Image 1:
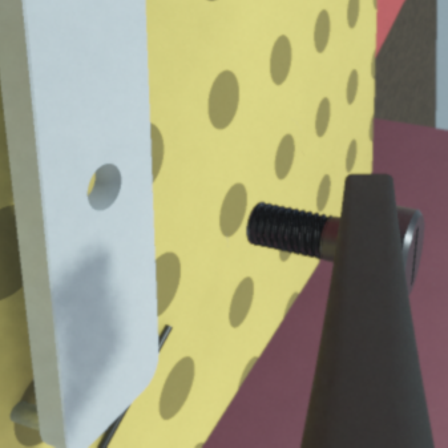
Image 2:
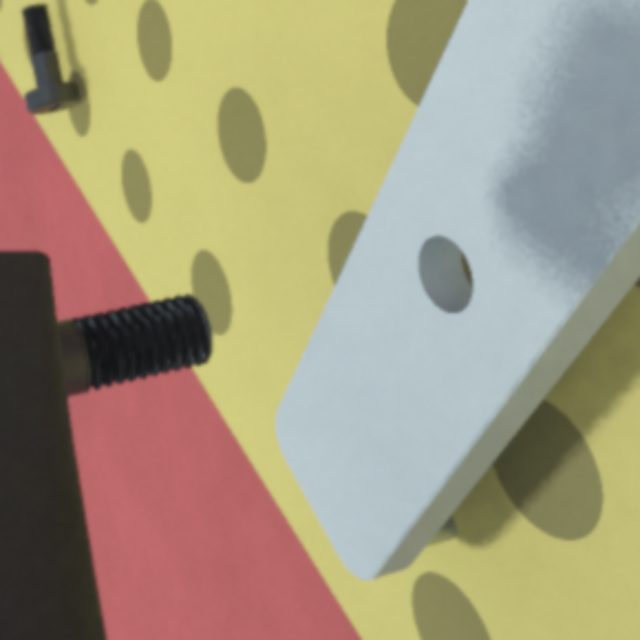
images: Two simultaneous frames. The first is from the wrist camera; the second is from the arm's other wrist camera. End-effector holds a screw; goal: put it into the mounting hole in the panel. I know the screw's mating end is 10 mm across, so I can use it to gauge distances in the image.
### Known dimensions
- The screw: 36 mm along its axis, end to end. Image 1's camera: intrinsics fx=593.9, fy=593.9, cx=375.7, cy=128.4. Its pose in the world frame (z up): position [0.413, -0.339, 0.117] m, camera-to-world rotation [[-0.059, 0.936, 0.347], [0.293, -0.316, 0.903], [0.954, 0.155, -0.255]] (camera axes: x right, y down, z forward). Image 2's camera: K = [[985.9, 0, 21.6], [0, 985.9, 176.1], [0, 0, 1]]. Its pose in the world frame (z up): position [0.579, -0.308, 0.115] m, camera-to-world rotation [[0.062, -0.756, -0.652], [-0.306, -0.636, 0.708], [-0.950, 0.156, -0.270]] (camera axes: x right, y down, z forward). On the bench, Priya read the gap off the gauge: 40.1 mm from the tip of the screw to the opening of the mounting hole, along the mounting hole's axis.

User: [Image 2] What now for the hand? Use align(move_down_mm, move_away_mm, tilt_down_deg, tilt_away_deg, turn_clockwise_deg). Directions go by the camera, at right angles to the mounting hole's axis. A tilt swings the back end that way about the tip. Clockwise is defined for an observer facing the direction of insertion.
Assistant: align(0.0, 0.7, 0, 0, 0)

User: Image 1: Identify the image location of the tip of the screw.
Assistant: x=255, y=222

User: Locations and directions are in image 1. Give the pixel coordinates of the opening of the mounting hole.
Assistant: x=105, y=187

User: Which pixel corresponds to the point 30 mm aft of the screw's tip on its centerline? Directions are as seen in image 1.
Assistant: x=385, y=250

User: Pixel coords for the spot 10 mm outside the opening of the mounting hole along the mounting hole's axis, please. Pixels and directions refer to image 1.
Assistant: x=140, y=194

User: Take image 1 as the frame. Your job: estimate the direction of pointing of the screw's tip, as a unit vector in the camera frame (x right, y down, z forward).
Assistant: [-0.95, -0.15, 0.26]

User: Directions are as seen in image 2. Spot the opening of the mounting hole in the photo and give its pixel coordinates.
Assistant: x=444, y=274

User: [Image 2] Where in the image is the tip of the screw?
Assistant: x=197, y=328

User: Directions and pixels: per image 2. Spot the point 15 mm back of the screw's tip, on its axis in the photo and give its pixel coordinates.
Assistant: x=92, y=352

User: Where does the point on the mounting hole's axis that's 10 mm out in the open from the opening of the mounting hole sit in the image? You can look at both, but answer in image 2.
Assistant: x=386, y=287

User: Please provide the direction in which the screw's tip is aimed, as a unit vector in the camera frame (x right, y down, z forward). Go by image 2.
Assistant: [0.95, -0.16, 0.27]

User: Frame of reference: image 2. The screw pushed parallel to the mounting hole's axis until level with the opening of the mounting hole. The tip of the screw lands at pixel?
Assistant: x=447, y=273

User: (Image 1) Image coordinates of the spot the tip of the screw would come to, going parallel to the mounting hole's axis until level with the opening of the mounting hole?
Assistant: x=104, y=189
